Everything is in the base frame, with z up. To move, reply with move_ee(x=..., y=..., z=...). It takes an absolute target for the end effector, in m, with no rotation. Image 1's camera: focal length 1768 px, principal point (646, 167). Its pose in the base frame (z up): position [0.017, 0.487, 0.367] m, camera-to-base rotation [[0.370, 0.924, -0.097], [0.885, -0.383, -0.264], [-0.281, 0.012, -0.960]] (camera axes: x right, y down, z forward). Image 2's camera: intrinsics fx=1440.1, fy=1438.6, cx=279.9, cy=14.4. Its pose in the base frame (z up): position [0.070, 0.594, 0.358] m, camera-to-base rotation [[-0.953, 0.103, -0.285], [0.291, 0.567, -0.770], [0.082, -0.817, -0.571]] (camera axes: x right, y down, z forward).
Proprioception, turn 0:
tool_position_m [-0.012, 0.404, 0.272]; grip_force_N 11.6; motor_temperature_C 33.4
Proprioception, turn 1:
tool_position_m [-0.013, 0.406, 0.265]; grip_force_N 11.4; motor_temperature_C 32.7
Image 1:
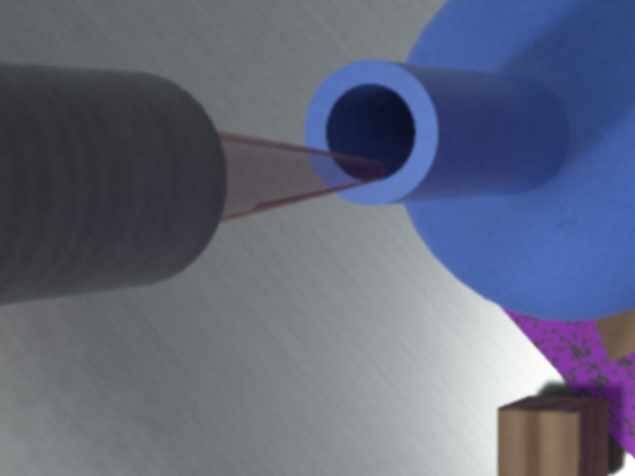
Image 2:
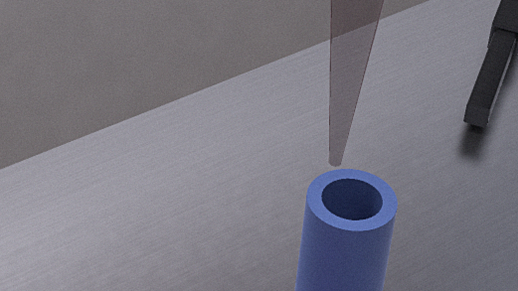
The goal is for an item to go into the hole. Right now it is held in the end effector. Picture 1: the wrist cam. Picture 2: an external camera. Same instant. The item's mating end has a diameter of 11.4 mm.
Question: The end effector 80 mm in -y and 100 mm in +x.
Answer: move_ee(x=0.087, y=0.326, z=0.265)

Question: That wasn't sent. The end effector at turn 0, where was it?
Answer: [-0.012, 0.404, 0.272]
